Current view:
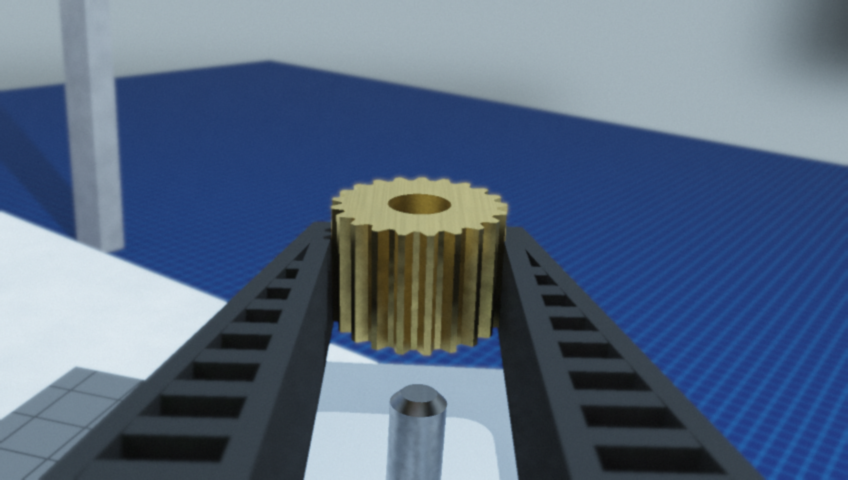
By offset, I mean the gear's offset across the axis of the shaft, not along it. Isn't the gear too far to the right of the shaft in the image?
No
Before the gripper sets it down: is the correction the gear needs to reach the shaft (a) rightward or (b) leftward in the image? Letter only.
a
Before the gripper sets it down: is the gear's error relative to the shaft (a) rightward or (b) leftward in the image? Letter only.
b
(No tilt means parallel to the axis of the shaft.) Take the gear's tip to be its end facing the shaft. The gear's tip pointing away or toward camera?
away
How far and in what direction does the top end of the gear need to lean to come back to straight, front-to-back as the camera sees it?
1.9° away from the camera
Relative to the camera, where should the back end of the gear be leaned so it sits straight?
Away from the camera
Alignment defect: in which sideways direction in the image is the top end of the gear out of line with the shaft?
Left
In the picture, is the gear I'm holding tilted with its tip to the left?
No
